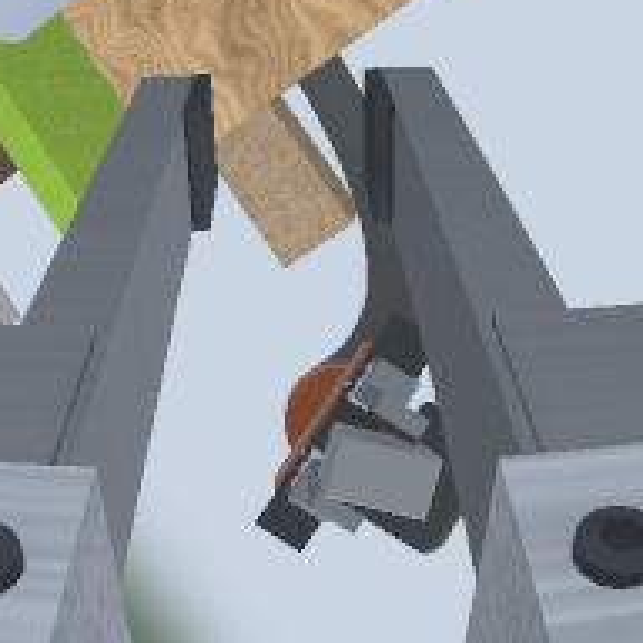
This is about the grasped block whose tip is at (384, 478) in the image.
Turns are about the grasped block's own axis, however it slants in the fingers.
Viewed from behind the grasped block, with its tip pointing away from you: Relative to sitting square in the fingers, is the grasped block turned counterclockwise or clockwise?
Clockwise
